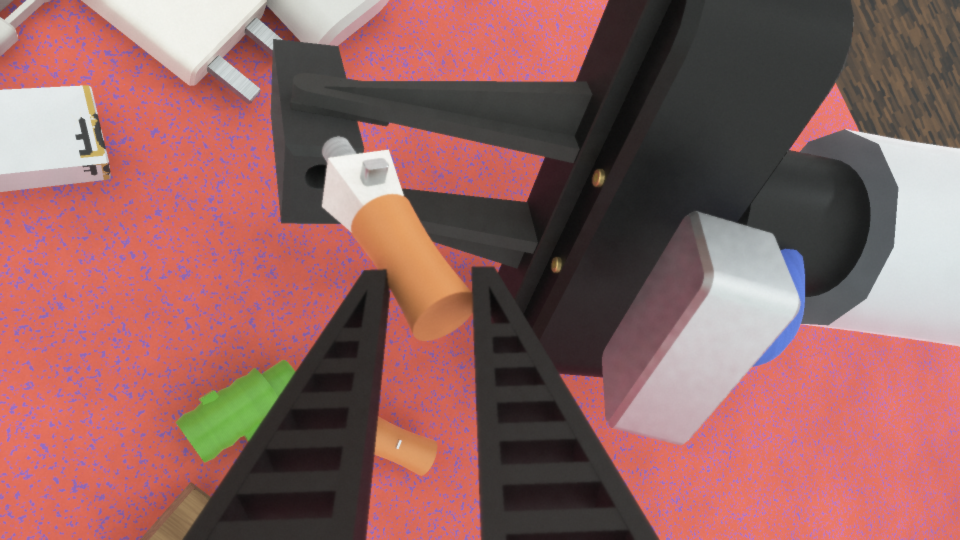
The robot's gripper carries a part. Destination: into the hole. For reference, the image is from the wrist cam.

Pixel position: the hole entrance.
(320, 177)
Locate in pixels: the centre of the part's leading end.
(335, 147)
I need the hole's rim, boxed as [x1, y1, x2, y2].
[305, 165, 335, 189]
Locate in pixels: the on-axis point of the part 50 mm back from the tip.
(436, 302)
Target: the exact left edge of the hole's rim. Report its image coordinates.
(305, 179)
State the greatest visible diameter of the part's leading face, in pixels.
29 px
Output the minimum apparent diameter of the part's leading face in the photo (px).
21 px
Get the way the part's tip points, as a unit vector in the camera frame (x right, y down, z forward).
[-0.51, -0.71, 0.49]
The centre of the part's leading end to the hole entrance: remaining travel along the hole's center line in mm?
7.3 mm
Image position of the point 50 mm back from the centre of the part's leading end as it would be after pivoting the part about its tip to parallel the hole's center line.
(367, 305)
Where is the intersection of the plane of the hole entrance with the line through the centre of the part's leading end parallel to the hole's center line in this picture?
(331, 130)
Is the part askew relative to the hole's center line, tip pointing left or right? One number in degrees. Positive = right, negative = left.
-16
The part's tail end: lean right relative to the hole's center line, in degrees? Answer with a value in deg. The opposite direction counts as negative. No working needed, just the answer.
16
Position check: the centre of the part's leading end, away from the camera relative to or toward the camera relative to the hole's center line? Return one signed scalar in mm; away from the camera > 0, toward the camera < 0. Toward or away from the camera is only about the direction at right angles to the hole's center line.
-13.6
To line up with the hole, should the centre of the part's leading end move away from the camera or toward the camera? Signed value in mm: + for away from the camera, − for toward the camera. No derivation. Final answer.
13.6
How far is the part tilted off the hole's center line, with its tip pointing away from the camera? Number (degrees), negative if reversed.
-7
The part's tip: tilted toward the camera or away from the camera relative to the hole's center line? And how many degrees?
toward, 7 degrees
